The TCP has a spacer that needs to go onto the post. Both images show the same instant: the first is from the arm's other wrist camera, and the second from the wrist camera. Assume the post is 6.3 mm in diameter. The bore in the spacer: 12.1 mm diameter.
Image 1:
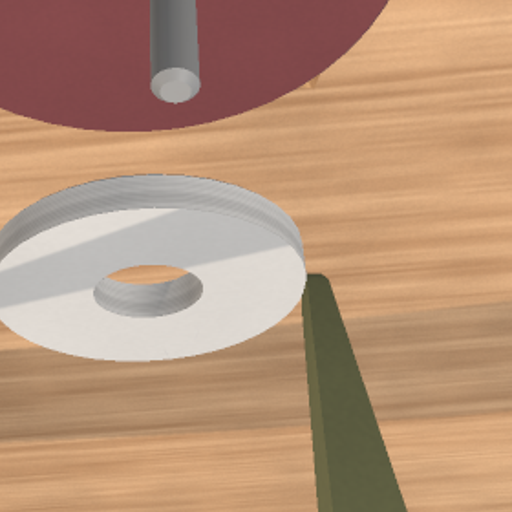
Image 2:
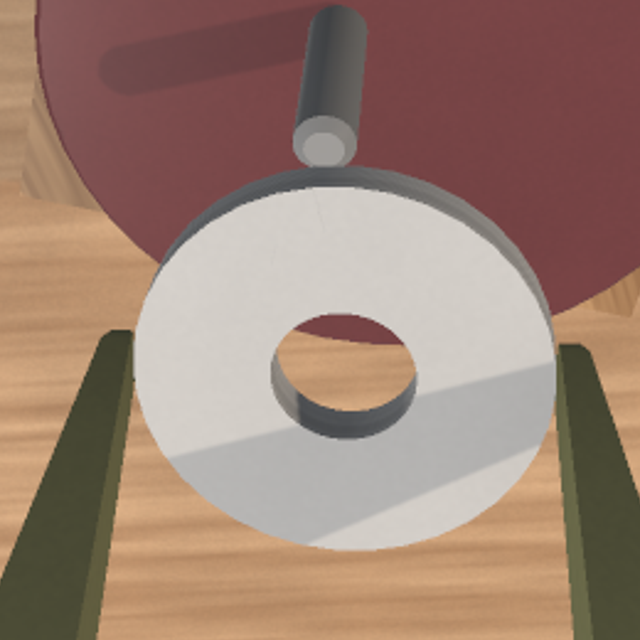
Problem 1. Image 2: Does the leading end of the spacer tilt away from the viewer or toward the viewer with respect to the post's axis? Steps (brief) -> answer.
If it were straight, the spacer would be seen about 40° from end-on
It's seen about 32° from end-on
Its tail end leans 40 - 32 = 8° toward the viewer, so its leading end points away from the viewer
Answer: away
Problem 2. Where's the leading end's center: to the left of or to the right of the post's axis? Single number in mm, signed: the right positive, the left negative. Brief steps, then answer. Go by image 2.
Leading end at (348, 350), post at (323, 149)
Gap along the axis ≈ 27.9 mm
Pushed straight on, it lands at (363, 167)
Its miss has a component of 41.4 px to the right
Scale that way ≈ 10.27 px/mm
Offset = 41.4 / 10.27 = 4.0 mm
Answer: +4.0
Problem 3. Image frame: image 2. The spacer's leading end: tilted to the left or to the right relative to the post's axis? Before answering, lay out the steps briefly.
Leading end at (348, 350)
10 mm back along its center line: (336, 417)
If it were straight, that would be at (341, 431)
The difference has a component of 5.8 px to the left
At about 12.67 px/mm, that's 5.8 / 12.67 = 0.5 mm
Its tail end leans asin(0.5 / 10) = 3° that way, so its leading end points to the right
Answer: right
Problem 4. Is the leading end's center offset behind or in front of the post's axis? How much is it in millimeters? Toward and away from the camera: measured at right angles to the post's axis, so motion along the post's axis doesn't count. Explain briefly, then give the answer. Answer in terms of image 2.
Image 2: leading end at (348, 350), post at (323, 149)
Image 1: leading end at (146, 258), post at (175, 91)
Let g be the gap along the axis, d the offset away from image 2's camera, and s the offset to the right in image 2
s ≈ 4.0 mm
In image 2 it looks 16.5 mm out along the axis: 0.55 g + 0.84 d - 0.02 s = 16.5
In image 1 it looks 18.4 mm out along the axis: 0.71 g - 0.7 d - 0.08 s = 18.4
Solving: g = 27.8 mm, d = 1.5 mm
Answer: behind, 1.5 mm
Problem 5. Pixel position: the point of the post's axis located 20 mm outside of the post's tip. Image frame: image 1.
(179, 213)
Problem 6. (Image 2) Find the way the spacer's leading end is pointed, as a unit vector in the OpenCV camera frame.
[0.06, -0.40, 0.91]
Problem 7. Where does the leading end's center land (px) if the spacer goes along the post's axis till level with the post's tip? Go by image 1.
(145, 81)
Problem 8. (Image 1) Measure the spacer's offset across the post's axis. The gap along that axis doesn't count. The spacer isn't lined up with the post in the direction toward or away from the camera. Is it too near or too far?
Too near
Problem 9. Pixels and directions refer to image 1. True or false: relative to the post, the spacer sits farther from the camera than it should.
False
